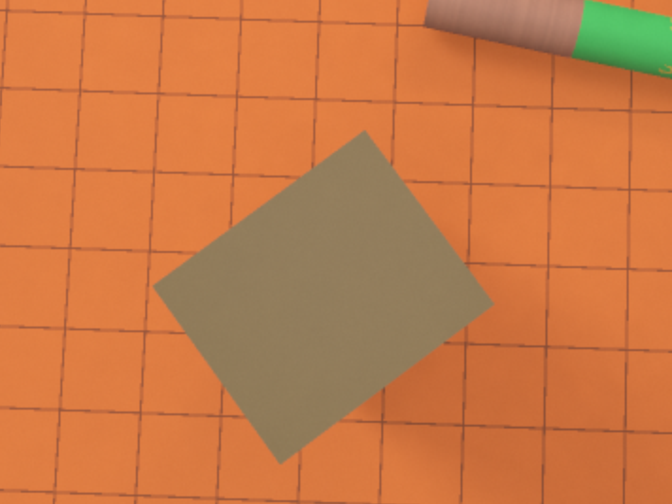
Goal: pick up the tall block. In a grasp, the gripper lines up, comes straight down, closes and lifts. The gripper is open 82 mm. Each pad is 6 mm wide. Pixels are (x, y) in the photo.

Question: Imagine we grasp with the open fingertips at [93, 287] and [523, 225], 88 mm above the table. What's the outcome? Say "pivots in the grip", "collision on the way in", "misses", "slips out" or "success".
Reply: success
